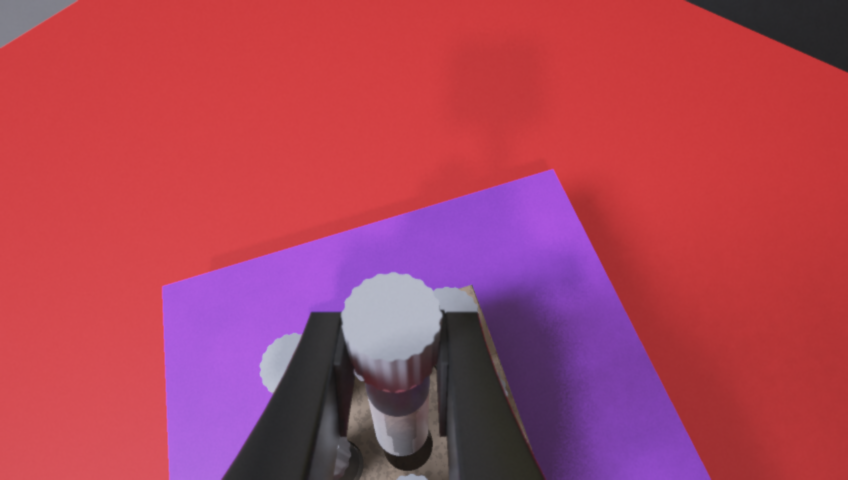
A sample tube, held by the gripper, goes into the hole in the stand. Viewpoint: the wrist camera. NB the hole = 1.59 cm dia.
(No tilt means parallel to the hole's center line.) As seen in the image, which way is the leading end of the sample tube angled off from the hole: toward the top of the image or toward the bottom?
bottom
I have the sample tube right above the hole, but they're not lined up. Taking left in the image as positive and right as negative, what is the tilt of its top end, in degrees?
-6°
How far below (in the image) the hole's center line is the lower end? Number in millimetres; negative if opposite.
0
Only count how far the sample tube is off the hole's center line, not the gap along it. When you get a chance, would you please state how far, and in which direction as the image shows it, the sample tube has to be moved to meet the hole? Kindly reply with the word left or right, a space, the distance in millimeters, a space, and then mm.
left 2 mm
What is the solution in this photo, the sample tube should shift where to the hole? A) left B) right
A
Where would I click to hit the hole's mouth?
(407, 444)
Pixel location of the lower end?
(402, 429)
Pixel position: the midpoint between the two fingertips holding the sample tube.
(395, 344)
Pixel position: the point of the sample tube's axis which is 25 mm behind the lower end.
(399, 397)
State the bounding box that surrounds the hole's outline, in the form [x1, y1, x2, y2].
[383, 418, 432, 471]
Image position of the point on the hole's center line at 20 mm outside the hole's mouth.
(398, 432)
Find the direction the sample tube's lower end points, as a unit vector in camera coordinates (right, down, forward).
[0.01, 0.59, 0.80]
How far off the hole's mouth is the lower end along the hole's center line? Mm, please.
Unclear when looking along the axis: about 12 to 31 mm. A look from the side would settle it.
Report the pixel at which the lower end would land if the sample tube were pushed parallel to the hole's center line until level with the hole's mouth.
(413, 444)
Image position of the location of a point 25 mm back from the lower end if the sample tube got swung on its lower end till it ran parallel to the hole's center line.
(386, 409)
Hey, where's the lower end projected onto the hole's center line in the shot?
(395, 429)
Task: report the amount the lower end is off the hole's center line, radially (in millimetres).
2 mm
